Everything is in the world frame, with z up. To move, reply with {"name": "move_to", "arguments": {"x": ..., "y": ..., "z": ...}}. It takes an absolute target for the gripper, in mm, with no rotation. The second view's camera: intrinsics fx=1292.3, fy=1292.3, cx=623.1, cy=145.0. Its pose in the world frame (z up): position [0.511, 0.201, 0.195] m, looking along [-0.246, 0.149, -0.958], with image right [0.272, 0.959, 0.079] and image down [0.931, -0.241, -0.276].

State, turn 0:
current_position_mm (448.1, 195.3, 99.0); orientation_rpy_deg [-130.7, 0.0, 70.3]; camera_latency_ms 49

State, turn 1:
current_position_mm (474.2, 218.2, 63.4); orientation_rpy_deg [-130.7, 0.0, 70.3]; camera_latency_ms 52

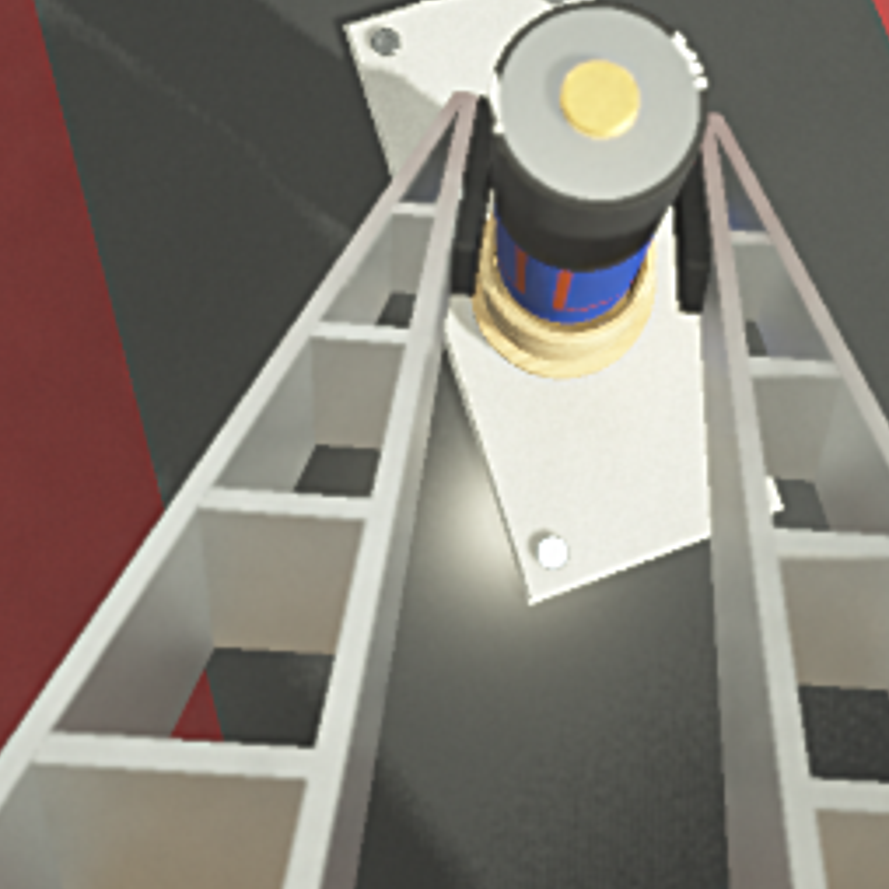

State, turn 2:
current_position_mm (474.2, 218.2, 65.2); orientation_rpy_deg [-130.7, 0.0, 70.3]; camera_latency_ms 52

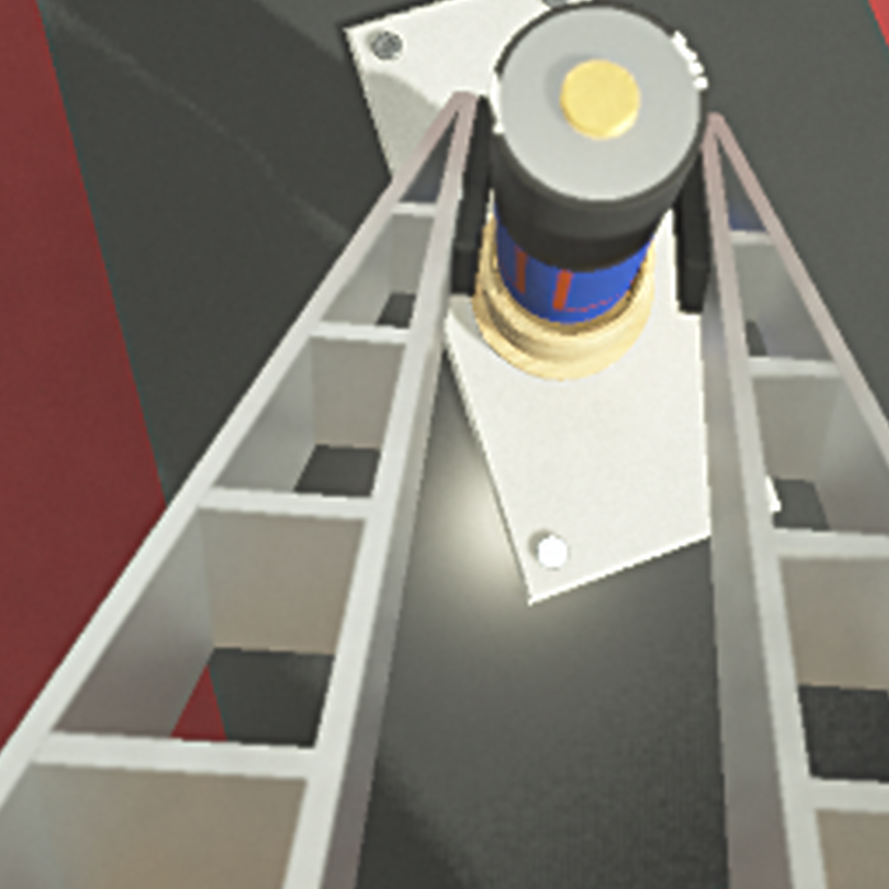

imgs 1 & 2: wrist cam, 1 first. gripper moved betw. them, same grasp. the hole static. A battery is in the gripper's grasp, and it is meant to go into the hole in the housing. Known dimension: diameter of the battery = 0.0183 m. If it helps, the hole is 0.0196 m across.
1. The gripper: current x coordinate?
474.2 mm
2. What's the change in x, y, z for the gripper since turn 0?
(26.1, 22.9, -33.8)
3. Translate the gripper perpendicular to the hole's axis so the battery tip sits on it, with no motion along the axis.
{"name": "move_to", "arguments": {"x": 474.0, "y": 218.5, "z": 65.2}}
